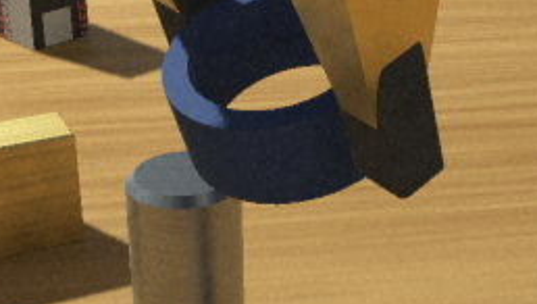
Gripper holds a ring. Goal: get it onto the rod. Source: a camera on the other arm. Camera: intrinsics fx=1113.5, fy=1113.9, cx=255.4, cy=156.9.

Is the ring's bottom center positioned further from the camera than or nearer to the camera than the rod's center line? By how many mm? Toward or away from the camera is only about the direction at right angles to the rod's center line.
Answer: 10 mm nearer

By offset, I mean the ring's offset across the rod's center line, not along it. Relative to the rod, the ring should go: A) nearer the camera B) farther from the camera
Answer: B

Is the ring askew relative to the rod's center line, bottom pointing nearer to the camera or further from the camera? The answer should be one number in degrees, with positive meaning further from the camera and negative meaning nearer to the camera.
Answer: 16

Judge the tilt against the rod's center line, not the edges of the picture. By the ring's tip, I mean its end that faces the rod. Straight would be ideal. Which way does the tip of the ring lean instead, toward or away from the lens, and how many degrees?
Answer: Away from the lens, 16°
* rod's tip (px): (183, 172)
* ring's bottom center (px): (299, 122)
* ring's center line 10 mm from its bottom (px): (281, 63)
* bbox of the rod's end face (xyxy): [133, 151, 232, 195]
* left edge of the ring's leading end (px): (189, 145)
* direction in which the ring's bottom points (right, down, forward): [0.24, 0.71, 0.66]
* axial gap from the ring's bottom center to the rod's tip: 12 mm
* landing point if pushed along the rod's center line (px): (298, 205)
